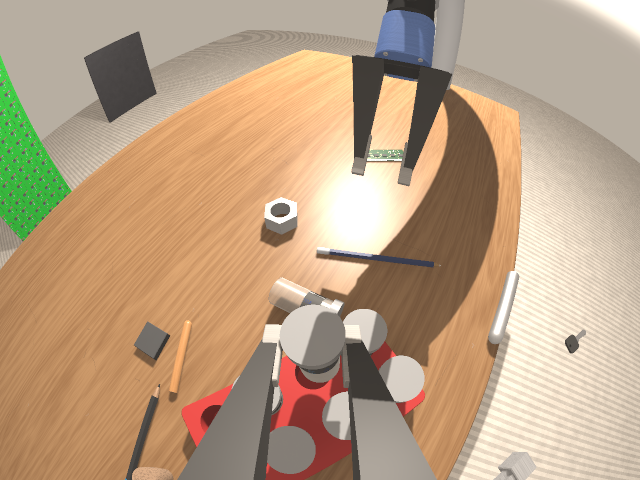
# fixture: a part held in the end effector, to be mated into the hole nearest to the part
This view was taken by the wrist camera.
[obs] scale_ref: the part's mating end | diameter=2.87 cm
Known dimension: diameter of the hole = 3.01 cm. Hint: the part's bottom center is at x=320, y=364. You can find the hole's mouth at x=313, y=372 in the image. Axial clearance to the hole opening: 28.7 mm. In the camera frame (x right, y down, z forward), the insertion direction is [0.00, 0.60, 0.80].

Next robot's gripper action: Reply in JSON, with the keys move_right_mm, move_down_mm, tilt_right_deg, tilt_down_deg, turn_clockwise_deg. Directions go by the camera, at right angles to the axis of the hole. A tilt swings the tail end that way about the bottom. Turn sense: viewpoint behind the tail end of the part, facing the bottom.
{"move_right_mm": -5.8, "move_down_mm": 0.7, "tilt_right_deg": 3, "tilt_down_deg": 1, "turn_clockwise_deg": 0}
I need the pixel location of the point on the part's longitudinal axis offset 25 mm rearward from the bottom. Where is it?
x=317, y=355
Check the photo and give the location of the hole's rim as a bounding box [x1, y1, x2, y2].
[295, 355, 331, 389]
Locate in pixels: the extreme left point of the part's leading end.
x=302, y=364
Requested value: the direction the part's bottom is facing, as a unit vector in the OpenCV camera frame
[0.06, 0.62, 0.78]
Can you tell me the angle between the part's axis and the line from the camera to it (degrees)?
14
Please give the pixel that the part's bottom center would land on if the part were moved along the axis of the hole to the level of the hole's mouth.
x=320, y=371
